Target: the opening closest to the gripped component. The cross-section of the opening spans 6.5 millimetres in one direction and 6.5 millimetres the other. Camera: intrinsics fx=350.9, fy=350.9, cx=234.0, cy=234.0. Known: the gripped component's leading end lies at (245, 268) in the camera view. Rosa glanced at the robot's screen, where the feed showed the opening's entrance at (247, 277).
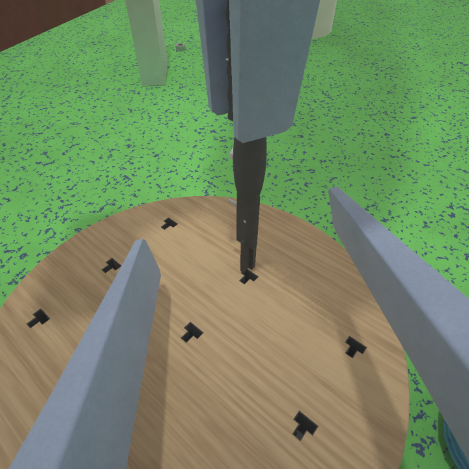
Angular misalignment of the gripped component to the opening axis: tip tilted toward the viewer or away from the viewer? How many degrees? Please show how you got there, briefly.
If it were straight, the gripped component would be seen about 38° from end-on
It's seen about 38° from end-on
Its rear end leans 38 - 38 = 0°
=> 0°
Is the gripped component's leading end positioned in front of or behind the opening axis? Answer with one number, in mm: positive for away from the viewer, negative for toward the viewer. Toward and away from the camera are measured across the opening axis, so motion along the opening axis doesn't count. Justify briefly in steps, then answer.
Tip at (245, 268), opening at (247, 277)
Gap along the axis ≈ 1.8 mm
Pushed straight in, it lands at (245, 270)
Its miss has a component of 6.6 px away from the viewer
Scale that way ≈ 1.88 px/mm
Offset = 6.6 / 1.88 = 3.5 mm
=> 3.5
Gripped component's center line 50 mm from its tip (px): (249, 172)
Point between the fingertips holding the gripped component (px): (248, 121)
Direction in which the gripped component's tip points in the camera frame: [0.00, 0.69, 0.73]
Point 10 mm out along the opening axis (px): (247, 262)
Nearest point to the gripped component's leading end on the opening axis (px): (247, 274)
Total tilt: 0°
